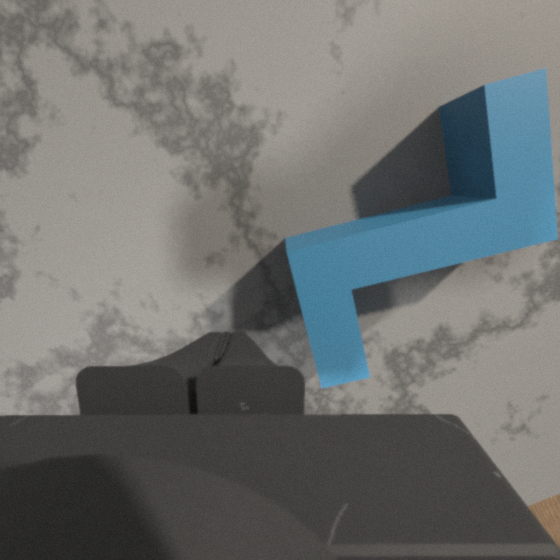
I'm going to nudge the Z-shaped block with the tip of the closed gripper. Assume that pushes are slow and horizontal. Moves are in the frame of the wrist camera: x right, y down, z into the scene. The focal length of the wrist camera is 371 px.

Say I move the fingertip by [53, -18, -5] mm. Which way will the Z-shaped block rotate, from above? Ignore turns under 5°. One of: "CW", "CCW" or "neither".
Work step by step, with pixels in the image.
The push goes from [227, 346] to [364, 301].
In the image, it goes mostly right.
The center of mass is at [405, 238].
The push's line passes below the center of mass.
Pushing right, below the center of mass, turns it counterclockwise.
Answer: CCW
